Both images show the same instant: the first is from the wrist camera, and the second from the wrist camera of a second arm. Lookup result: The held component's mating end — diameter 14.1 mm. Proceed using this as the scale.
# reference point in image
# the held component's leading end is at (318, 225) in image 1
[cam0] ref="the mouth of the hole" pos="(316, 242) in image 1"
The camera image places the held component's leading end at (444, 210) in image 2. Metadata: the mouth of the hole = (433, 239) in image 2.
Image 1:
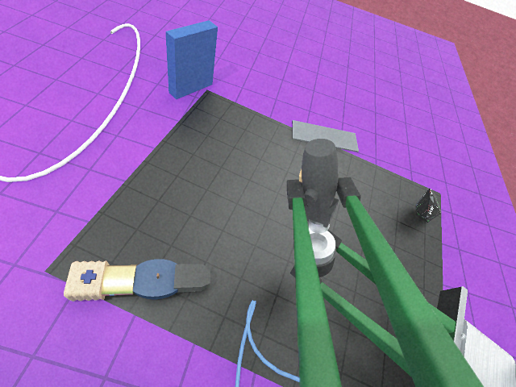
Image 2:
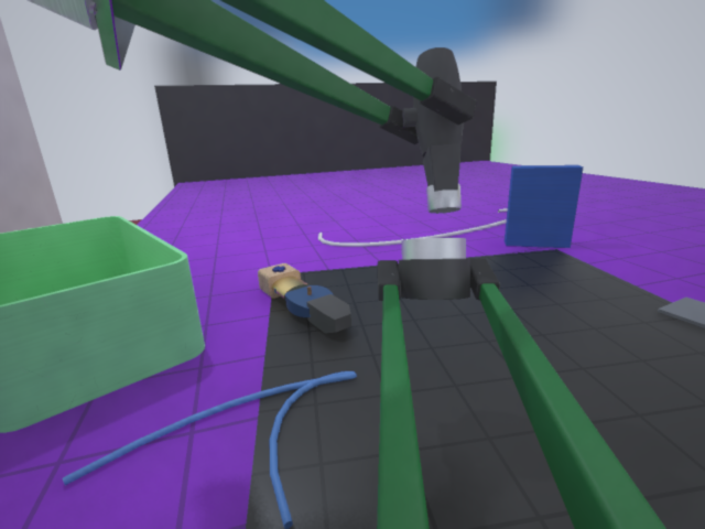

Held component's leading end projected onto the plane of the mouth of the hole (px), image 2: (444, 239)
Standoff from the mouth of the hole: 12.4 mm
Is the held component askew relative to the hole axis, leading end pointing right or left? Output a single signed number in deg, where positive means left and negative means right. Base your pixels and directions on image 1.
-4
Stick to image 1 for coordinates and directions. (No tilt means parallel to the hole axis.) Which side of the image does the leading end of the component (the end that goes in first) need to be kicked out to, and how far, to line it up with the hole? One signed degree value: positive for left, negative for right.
4°
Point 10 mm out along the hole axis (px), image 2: (432, 216)
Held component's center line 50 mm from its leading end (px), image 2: (437, 96)
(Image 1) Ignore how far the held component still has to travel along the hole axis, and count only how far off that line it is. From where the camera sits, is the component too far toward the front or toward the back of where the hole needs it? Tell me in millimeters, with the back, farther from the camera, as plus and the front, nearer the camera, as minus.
+5.3 mm
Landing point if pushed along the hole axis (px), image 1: (317, 236)
